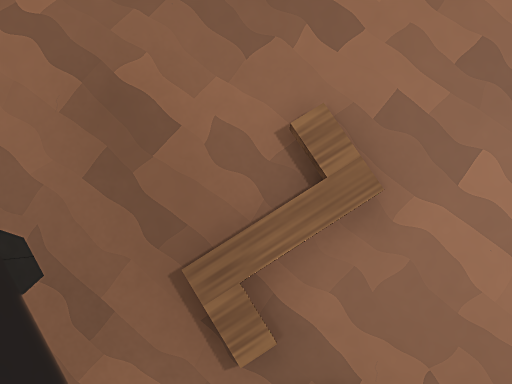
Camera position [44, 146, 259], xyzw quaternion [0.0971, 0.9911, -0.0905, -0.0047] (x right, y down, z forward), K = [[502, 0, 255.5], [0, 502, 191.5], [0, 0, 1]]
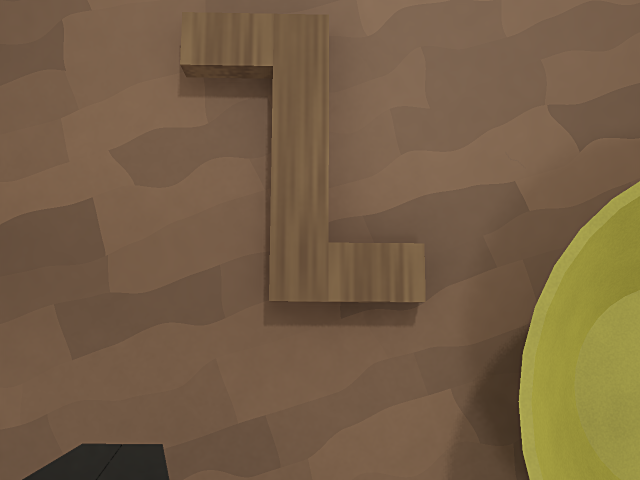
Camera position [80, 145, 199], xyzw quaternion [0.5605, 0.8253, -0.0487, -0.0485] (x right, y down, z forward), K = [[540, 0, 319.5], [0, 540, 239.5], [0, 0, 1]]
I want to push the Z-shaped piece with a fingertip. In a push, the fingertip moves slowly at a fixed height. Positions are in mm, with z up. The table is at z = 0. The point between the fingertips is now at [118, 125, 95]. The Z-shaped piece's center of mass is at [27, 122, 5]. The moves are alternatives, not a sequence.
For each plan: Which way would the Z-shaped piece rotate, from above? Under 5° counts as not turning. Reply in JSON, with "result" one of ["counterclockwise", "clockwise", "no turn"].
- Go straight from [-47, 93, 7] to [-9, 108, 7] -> {"result": "no turn"}
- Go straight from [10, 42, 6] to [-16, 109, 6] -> {"result": "clockwise"}
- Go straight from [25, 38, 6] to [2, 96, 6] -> {"result": "clockwise"}
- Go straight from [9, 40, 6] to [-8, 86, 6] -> {"result": "clockwise"}
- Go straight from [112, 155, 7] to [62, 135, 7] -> {"result": "no turn"}
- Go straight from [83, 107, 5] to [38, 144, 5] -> {"result": "counterclockwise"}
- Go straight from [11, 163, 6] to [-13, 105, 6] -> {"result": "counterclockwise"}
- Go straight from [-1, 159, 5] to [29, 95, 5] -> {"result": "counterclockwise"}
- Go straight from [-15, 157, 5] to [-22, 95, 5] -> {"result": "counterclockwise"}
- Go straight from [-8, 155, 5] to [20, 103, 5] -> {"result": "counterclockwise"}
